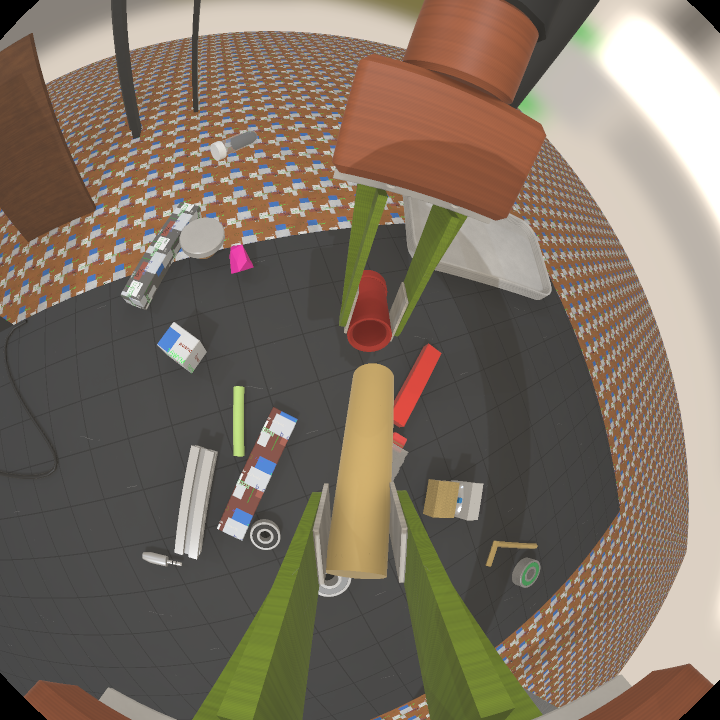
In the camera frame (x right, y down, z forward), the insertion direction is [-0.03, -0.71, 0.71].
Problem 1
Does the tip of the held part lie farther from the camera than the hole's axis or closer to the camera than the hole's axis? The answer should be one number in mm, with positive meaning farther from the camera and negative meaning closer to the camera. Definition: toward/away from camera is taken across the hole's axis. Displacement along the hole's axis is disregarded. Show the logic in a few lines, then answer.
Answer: Leading end at (373, 378), hole at (369, 335)
Gap along the axis ≈ 45.0 mm
Pushed straight in, it lands at (370, 326)
Its miss has a component of 9.2 px closer to the camera
Scale that way ≈ 1.14 px/mm
Offset = 9.2 / 1.14 = 8.1 mm
Answer: -8.1
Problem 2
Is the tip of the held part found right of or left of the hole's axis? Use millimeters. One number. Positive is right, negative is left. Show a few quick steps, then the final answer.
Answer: Leading end at (373, 378), hole at (369, 335)
Gap along the axis ≈ 45.0 mm
Pushed straight in, it lands at (370, 326)
Its miss has a component of 1.0 px right
Scale that way ≈ 1.5 px/mm
Offset = 1.0 / 1.5 = 0.7 mm
Answer: 0.7
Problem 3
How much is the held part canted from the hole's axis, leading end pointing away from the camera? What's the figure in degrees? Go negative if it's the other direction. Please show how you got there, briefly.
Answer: If it were straight, the held part would be seen about 50° from end-on
It's seen about 45° from end-on
Its back end leans 50 - 45 = 5° closer to the camera, so its leading end points farther from the camera
Answer: 5
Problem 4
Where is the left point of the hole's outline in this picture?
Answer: (352, 336)
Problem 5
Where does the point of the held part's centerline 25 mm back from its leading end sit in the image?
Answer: (370, 414)
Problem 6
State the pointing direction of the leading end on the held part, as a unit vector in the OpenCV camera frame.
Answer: [0.08, -0.65, 0.75]
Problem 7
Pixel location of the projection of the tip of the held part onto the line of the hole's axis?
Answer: (372, 387)
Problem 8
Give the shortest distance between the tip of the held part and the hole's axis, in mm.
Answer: 8.1
